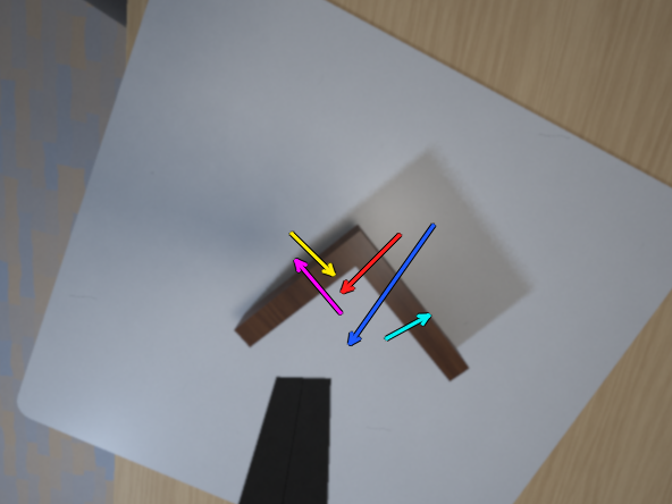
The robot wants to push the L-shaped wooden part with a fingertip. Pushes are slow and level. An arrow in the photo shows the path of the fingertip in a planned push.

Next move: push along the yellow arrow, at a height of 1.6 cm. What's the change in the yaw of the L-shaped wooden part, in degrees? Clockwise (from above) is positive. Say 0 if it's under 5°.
0
